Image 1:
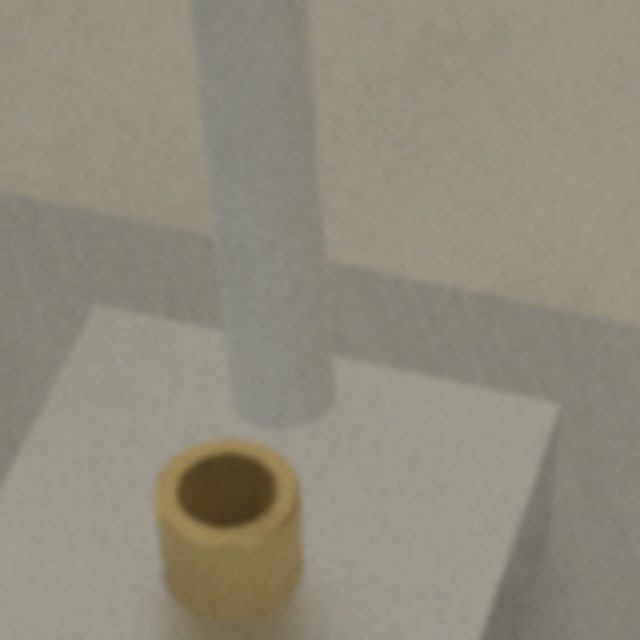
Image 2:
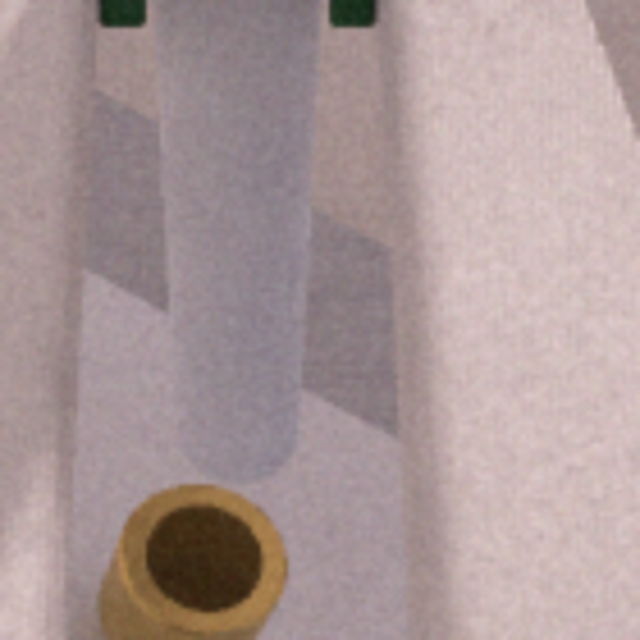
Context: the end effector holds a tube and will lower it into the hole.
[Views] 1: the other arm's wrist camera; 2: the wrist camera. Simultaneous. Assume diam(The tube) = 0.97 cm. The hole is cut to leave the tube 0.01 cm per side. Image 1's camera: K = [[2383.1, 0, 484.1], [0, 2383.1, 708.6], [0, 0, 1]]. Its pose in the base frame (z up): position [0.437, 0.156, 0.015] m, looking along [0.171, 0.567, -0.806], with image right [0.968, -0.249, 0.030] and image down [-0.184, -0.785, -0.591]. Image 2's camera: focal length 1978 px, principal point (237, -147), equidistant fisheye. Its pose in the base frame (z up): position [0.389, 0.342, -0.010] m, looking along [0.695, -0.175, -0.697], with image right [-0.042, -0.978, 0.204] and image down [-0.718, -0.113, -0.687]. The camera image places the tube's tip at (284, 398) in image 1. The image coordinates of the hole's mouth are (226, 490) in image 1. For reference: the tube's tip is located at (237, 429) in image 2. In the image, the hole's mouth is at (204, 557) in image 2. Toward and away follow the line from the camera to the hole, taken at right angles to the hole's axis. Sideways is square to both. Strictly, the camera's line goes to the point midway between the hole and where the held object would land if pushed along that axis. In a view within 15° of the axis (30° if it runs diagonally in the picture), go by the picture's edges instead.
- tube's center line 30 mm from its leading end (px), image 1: (258, 107)
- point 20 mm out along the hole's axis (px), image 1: (214, 343)
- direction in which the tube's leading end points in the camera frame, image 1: [0.02, 0.74, 0.67]
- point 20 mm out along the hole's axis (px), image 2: (255, 451)
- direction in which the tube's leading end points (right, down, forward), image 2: [0.00, 0.70, 0.72]
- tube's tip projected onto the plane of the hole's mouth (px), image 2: (208, 493)
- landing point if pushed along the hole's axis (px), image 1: (289, 484)
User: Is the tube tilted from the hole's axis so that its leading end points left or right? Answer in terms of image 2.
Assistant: right
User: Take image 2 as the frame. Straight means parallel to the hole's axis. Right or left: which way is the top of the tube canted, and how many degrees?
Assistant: Left, 11 degrees
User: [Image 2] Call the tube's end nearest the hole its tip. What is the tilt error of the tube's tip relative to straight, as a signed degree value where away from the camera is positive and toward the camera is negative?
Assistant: +5°
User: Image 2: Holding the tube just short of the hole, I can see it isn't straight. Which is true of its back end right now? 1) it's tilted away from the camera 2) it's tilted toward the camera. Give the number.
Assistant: 2
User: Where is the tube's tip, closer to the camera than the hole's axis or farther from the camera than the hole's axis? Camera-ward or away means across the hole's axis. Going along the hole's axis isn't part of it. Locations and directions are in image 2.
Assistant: farther
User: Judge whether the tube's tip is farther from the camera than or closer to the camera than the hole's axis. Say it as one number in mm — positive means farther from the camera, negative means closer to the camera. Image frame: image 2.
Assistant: 5.7
